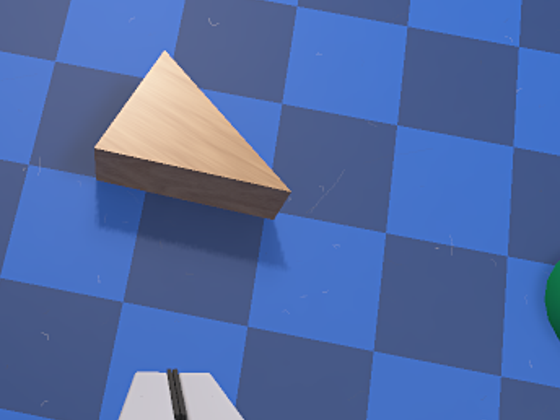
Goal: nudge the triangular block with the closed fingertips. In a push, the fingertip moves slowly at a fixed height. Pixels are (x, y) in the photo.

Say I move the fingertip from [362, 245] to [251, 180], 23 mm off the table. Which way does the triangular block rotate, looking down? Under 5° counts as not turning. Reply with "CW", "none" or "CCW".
none
